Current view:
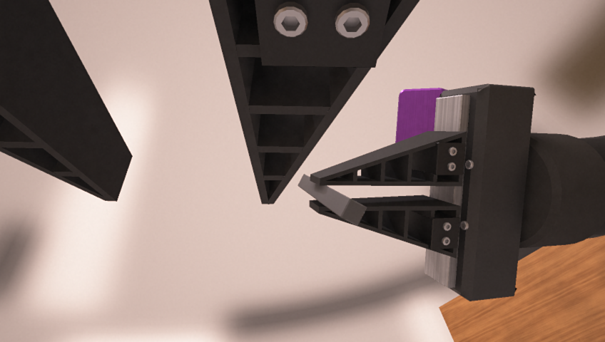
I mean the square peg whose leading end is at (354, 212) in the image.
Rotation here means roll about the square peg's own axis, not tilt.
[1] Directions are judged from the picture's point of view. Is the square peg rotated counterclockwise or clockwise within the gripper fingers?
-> Clockwise
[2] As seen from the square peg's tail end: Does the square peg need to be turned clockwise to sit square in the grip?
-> Yes
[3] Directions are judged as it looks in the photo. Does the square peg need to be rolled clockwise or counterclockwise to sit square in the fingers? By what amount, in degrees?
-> Counterclockwise, 27 deg
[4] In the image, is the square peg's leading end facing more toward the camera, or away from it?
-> Toward
